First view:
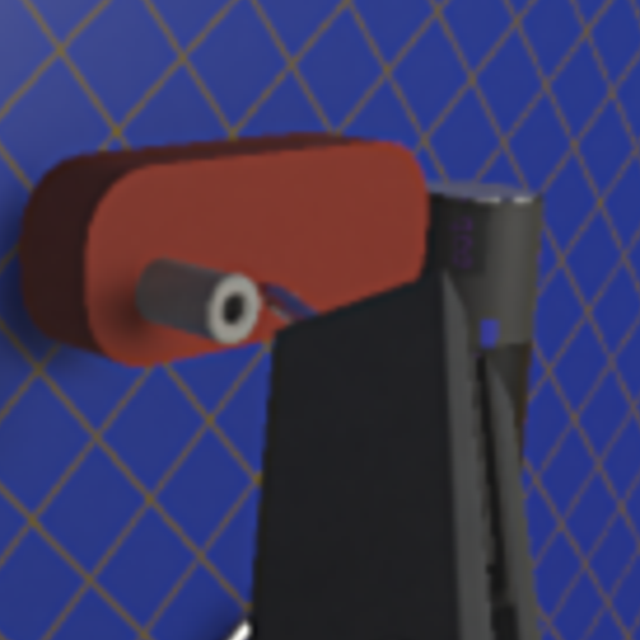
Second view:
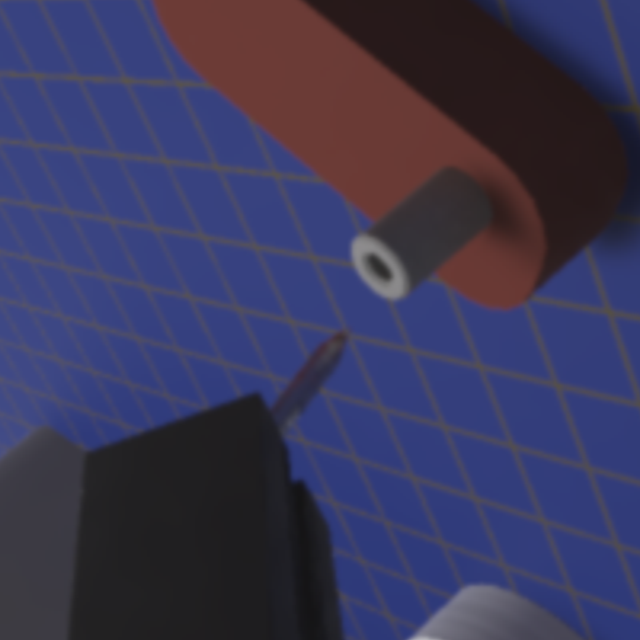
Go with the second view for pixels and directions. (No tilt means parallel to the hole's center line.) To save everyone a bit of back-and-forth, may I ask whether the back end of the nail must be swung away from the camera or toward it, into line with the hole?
Away

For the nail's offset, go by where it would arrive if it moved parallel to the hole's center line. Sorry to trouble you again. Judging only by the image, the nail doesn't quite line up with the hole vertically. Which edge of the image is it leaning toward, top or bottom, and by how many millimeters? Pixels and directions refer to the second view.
Bottom, 3 mm

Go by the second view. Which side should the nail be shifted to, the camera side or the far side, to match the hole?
The camera side, 4 mm.

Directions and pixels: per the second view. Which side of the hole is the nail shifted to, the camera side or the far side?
The far side, 4 mm.

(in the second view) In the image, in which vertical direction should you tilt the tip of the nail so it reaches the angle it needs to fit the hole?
Down
